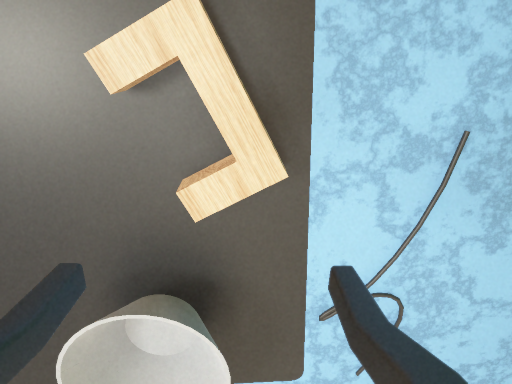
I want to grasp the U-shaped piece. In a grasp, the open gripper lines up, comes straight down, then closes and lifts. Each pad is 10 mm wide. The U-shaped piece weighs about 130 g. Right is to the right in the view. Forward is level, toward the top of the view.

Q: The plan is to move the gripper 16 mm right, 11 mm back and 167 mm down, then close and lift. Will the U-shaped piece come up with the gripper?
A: Yes

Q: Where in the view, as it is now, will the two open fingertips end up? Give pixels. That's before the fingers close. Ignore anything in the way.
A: (204, 159) and (298, 161)

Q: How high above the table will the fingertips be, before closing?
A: 15 mm

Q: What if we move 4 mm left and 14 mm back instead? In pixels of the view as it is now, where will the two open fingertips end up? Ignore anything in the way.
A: (81, 313) and (314, 314)

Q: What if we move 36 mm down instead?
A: (124, 223) and (308, 225)

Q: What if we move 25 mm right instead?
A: (167, 275) and (408, 277)

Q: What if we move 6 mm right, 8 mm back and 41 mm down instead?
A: (146, 233) and (319, 235)

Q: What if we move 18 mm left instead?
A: (24, 278) and (272, 279)
